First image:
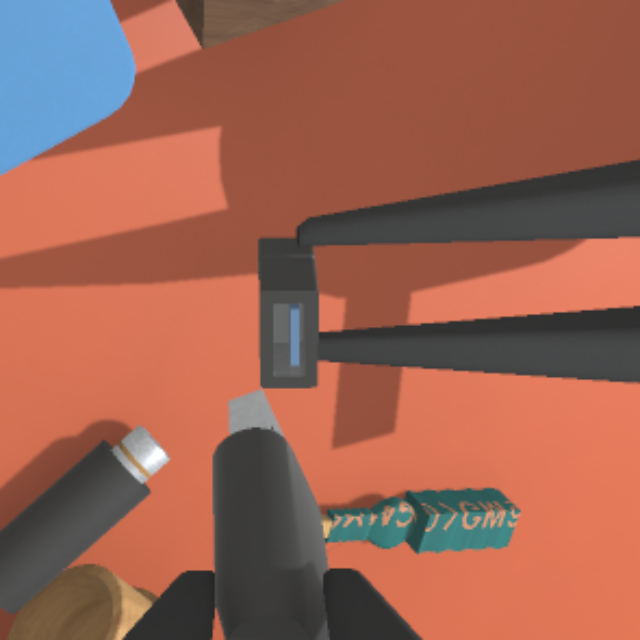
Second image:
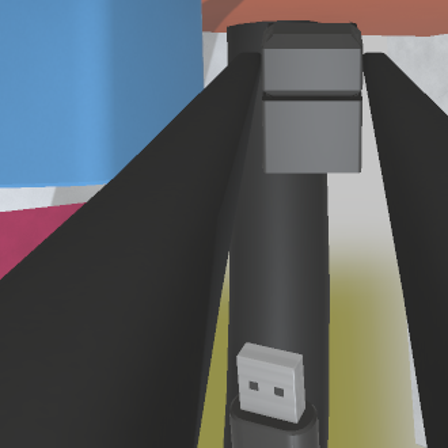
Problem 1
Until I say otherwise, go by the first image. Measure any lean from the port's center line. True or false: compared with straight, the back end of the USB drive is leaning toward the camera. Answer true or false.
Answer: false
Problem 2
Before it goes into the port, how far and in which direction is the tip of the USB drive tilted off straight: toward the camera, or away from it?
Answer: 2.7° toward the camera
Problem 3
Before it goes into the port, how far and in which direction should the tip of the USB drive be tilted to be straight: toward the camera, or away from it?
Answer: 2.7° away from the camera
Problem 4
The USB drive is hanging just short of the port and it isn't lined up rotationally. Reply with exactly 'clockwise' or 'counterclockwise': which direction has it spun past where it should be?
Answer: counterclockwise
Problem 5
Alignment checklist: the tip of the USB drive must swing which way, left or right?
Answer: right
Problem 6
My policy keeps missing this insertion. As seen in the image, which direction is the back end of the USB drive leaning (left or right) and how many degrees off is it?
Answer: Right, 1.8 degrees
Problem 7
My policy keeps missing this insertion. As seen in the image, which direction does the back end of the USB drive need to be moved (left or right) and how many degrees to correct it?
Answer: Left, 1.8 degrees
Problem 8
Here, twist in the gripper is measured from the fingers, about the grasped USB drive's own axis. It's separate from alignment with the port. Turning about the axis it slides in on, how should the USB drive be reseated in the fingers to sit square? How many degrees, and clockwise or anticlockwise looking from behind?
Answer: 21.1 degrees clockwise
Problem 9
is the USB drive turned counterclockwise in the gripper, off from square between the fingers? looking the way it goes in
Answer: yes
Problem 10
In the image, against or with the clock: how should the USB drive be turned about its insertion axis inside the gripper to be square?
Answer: with the clock
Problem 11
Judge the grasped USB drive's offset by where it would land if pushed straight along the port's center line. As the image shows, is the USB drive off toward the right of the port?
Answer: No
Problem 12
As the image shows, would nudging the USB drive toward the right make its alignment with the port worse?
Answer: No
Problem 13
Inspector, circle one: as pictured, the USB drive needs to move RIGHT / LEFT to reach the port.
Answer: Right
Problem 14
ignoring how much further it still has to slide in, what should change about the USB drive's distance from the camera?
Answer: make it farther
